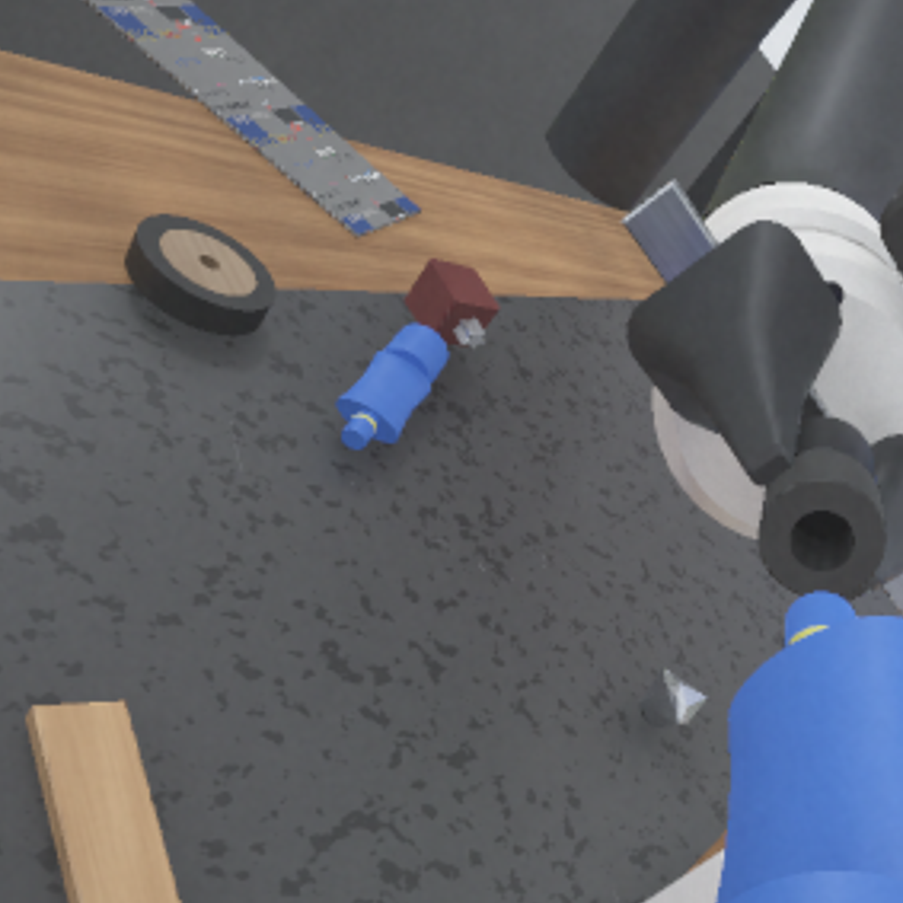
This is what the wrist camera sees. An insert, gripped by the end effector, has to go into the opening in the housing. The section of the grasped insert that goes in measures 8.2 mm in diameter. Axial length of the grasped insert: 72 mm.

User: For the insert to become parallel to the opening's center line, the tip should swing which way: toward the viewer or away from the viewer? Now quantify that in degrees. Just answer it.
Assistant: Away, 1°
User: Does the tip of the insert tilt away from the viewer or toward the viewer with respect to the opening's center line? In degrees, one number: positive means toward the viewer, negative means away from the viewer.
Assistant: 1
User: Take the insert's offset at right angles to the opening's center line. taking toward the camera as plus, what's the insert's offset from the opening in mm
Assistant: +1.7 mm
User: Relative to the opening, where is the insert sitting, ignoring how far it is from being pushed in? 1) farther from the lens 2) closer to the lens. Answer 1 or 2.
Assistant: 2
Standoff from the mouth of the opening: 2.94 cm
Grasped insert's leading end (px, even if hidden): (820, 622)
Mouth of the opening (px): (822, 541)
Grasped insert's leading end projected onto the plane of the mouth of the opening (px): (821, 530)
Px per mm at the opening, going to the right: 7.0
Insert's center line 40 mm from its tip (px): (829, 873)
